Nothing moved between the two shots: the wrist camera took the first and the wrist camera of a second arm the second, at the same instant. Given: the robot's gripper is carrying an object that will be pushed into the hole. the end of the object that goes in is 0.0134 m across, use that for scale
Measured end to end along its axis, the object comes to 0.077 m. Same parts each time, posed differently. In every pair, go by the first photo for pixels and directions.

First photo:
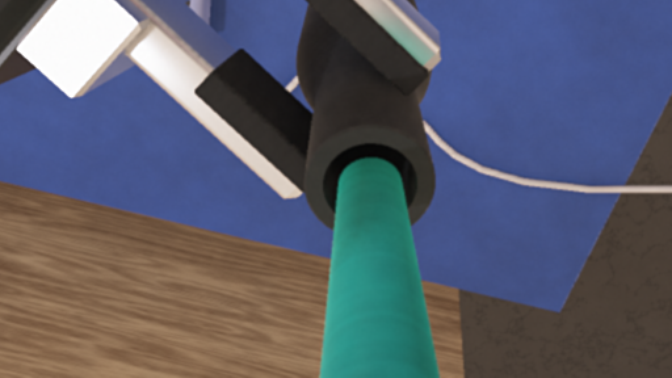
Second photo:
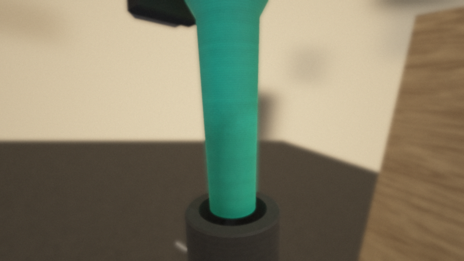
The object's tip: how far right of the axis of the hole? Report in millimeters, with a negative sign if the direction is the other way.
0
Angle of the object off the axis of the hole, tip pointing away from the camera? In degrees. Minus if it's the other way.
0
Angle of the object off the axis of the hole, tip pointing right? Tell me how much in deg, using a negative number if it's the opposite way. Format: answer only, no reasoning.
0
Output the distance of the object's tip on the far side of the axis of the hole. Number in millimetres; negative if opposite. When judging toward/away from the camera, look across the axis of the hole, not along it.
0
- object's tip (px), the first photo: (370, 185)

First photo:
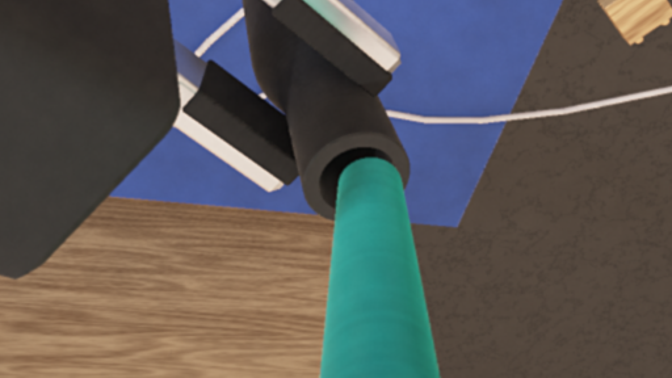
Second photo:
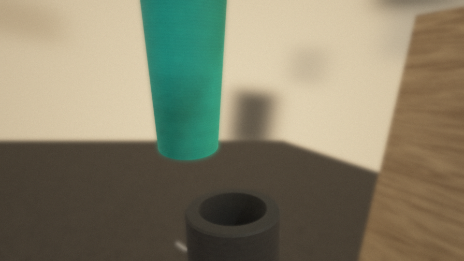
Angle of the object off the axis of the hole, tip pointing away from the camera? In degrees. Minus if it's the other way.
+10
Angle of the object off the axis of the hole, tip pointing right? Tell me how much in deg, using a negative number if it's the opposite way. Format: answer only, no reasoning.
+10
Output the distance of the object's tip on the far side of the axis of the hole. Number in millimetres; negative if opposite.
-12
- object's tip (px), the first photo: (370, 185)

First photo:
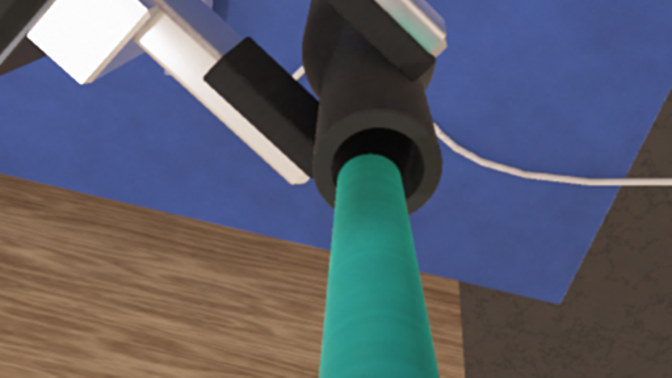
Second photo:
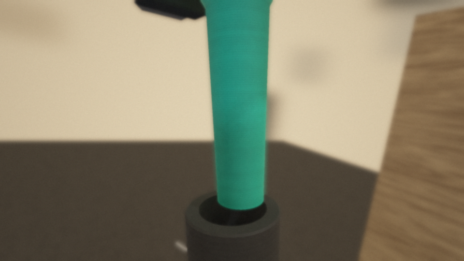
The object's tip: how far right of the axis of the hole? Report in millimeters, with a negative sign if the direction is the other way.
-2
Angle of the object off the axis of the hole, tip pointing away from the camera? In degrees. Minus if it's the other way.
0
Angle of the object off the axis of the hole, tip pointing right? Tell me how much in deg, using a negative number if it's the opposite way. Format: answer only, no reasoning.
0
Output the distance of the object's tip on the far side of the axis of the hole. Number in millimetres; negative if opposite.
+1
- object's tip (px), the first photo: (369, 182)
